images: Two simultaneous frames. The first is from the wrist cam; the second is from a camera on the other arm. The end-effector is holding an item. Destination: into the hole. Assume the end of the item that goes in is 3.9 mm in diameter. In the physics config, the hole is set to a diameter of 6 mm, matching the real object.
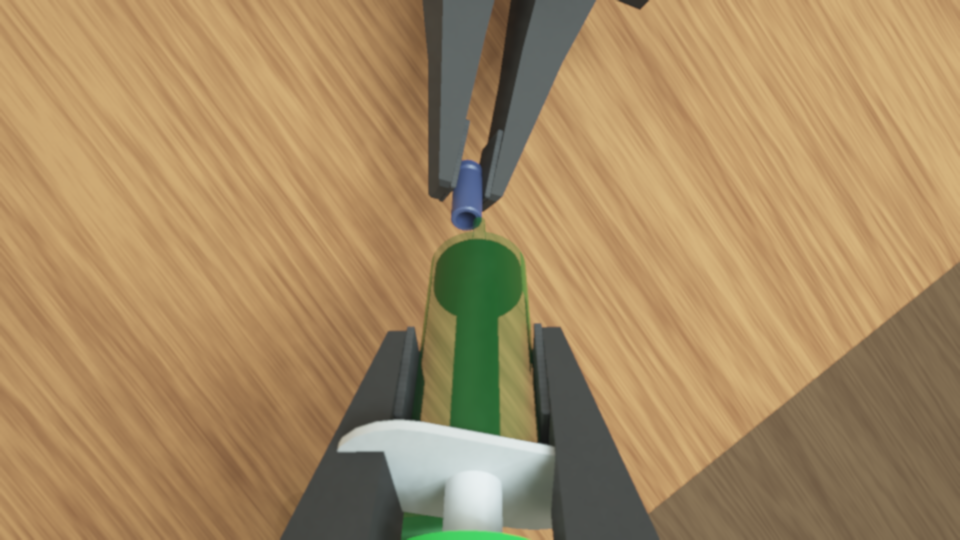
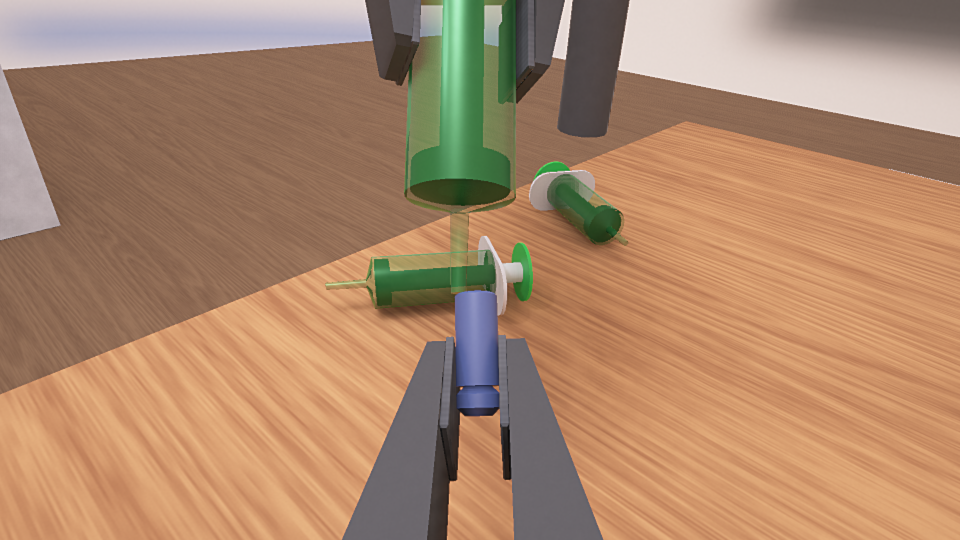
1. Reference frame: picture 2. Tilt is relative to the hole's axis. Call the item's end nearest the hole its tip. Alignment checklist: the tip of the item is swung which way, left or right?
left
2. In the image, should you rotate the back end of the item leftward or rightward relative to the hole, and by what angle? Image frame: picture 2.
Leftward, 2°
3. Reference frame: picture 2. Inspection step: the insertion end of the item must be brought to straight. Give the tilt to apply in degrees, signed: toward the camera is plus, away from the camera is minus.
5°
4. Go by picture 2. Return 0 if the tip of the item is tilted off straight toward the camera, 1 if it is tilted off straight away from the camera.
1
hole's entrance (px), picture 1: (466, 219)
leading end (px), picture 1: (479, 221)
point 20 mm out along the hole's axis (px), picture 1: (464, 272)
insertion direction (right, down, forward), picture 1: [0.00, -0.72, 0.70]
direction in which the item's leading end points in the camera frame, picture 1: [0.01, -0.65, 0.76]
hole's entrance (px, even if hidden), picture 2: (475, 294)
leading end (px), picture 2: (458, 293)
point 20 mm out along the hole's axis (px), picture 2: (473, 203)
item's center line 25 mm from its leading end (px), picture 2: (460, 176)
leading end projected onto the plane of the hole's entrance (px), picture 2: (458, 294)
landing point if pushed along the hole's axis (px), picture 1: (479, 220)
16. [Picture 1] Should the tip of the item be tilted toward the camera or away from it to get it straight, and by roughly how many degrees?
Toward the camera, 5°
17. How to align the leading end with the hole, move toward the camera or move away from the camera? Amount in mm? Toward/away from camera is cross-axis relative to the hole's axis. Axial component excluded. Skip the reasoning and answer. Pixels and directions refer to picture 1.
0 mm
